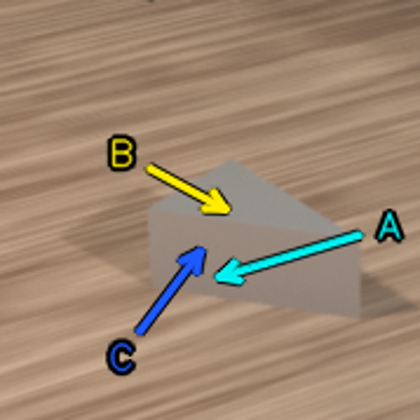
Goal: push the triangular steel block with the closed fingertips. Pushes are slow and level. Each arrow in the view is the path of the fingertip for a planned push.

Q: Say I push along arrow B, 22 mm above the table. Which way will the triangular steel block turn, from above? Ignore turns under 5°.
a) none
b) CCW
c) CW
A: a
